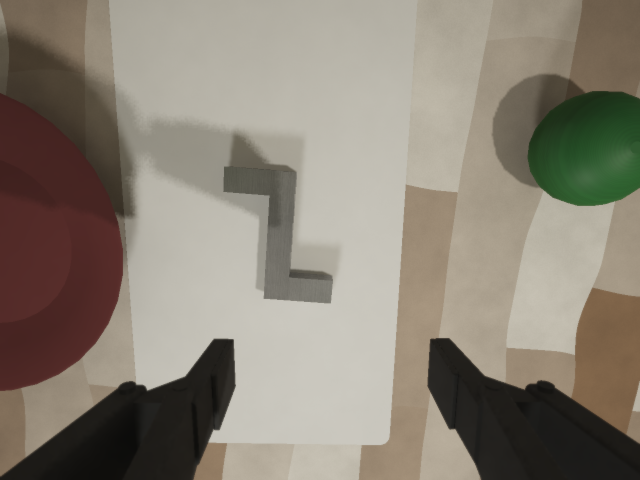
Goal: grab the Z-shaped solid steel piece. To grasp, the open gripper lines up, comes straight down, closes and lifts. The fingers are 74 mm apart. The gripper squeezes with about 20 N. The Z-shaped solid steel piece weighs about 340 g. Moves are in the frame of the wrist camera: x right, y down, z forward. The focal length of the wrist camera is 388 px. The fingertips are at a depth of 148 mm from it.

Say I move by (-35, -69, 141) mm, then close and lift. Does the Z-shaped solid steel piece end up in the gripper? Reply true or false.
true

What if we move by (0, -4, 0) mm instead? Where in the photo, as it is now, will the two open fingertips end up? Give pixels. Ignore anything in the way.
(235, 352) and (428, 352)

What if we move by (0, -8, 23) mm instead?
(246, 327) and (414, 327)

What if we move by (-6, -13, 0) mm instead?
(220, 327) and (413, 327)

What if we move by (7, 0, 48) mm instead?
(269, 332) and (415, 332)

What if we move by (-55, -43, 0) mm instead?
(91, 250) and (285, 250)

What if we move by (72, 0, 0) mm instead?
(422, 362) and (615, 362)

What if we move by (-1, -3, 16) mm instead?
(242, 343) and (416, 343)

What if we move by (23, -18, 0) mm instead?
(294, 315) and (487, 315)
